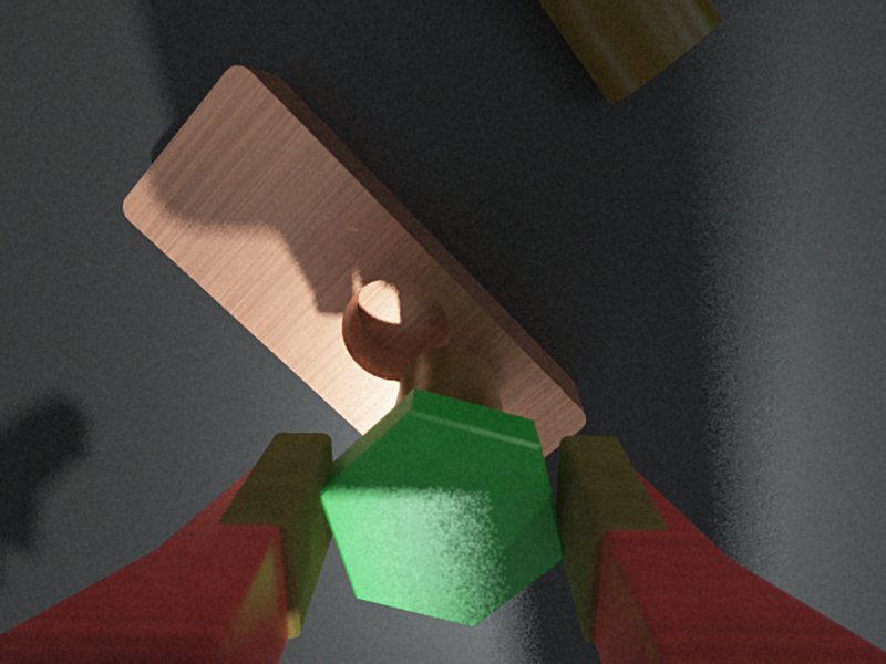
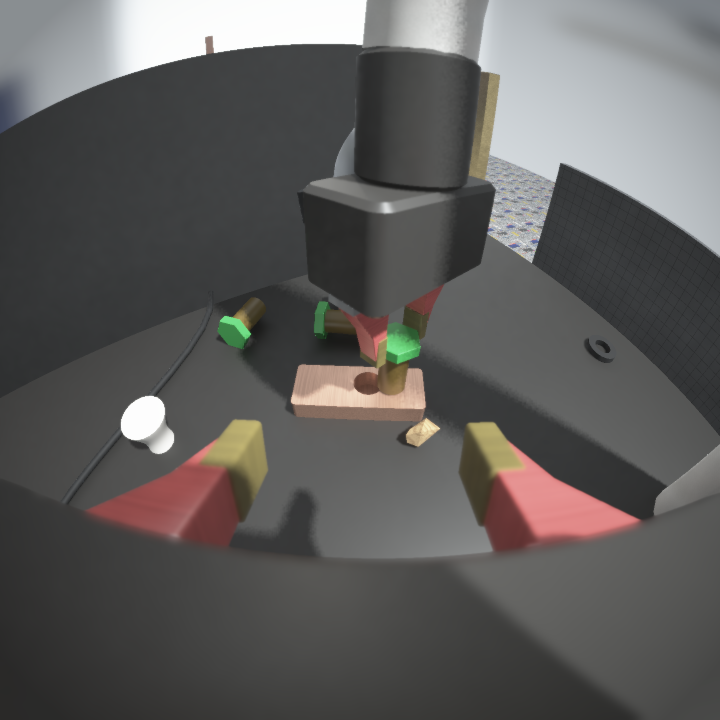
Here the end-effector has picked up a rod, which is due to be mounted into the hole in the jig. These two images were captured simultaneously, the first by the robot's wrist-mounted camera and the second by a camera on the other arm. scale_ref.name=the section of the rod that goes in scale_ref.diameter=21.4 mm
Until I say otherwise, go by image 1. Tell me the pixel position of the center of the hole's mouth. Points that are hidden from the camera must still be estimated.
(394, 331)

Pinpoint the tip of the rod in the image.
(449, 394)

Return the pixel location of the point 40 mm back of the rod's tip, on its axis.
(444, 500)

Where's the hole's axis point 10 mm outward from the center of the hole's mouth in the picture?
(386, 348)

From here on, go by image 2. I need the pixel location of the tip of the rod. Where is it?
(391, 384)

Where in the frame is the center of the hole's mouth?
(368, 383)

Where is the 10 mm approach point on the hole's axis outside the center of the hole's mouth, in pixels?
(368, 374)

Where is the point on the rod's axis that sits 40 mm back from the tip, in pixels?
(395, 344)

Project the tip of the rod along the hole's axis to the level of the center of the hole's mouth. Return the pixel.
(391, 385)

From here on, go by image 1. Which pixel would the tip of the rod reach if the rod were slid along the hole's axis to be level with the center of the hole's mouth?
(449, 392)

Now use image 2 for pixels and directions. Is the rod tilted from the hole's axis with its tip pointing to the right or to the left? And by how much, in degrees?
left, 0.4 deg

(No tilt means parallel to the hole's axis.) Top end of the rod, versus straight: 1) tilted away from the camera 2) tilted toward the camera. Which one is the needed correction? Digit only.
2

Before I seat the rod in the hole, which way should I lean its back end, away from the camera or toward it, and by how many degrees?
Toward the camera, by 3.9 degrees.

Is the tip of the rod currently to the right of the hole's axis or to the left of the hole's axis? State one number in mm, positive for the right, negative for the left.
17.7

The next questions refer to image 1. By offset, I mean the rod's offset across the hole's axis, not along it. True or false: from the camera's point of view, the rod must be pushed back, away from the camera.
False

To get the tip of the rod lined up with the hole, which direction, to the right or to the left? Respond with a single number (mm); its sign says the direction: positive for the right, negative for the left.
-14.8

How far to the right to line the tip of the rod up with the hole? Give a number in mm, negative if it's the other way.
-14.8
